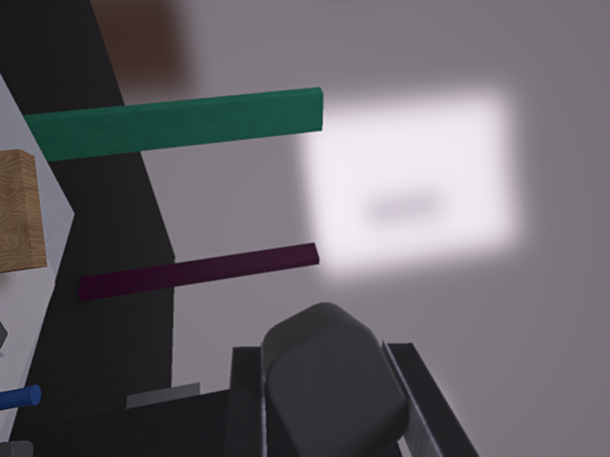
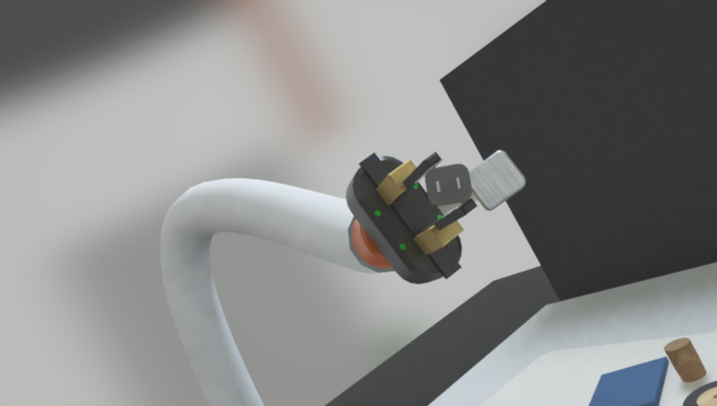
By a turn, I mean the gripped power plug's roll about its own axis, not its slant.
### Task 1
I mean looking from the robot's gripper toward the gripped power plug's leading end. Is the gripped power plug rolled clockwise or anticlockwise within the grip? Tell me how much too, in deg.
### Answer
Anticlockwise, 26.9°
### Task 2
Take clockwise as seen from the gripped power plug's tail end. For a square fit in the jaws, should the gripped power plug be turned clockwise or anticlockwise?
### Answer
Clockwise
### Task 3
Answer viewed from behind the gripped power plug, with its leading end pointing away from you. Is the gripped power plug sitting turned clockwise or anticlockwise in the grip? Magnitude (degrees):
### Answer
Anticlockwise, 26.9°
